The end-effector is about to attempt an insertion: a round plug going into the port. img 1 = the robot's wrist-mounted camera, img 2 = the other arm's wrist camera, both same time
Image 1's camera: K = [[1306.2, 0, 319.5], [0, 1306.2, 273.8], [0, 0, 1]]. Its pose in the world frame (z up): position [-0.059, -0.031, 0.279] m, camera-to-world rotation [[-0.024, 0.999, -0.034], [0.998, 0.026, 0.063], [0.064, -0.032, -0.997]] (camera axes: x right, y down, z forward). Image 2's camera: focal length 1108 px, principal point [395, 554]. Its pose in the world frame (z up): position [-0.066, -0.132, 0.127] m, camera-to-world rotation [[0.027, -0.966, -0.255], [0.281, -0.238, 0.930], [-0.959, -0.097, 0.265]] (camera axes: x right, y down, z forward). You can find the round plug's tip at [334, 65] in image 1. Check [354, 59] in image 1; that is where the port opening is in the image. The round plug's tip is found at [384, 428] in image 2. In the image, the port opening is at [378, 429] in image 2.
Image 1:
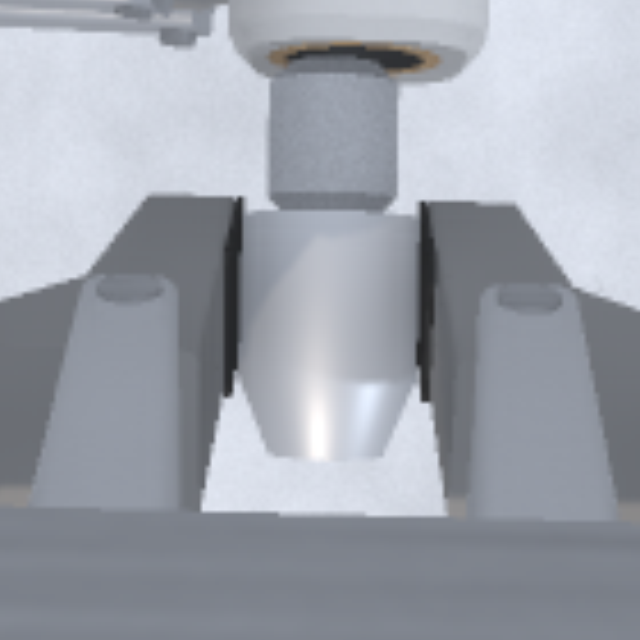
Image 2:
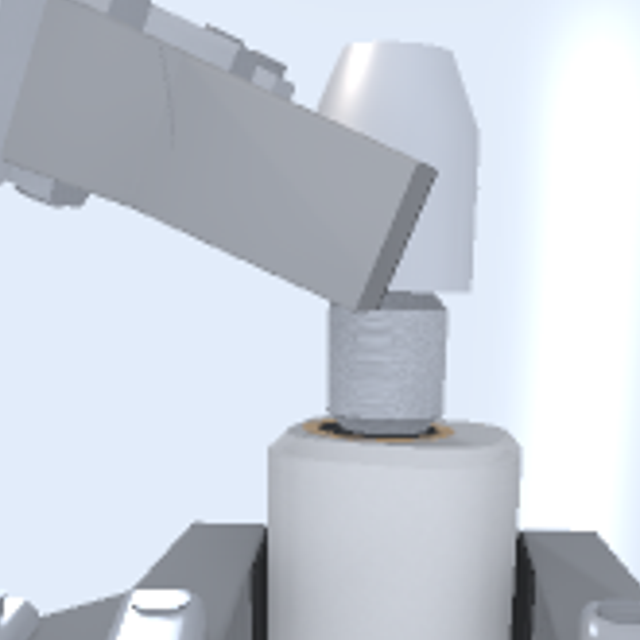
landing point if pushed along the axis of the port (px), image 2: [384, 432]
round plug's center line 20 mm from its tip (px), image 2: [391, 226]
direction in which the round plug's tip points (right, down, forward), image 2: [-0.04, 0.97, 0.26]
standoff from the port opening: 0 mm
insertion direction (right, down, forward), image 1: [0.02, -1.00, 0.02]
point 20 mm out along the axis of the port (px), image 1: [349, 278]

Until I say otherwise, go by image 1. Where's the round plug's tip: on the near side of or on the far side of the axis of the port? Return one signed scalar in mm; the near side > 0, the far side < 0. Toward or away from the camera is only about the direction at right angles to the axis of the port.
-1

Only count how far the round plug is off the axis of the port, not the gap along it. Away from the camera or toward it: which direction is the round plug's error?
Away from the camera.
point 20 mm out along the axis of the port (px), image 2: [385, 230]
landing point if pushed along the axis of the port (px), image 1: [334, 61]

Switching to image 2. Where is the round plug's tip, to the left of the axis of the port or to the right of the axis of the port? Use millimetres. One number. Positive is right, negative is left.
1

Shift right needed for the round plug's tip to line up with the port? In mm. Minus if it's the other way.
-1
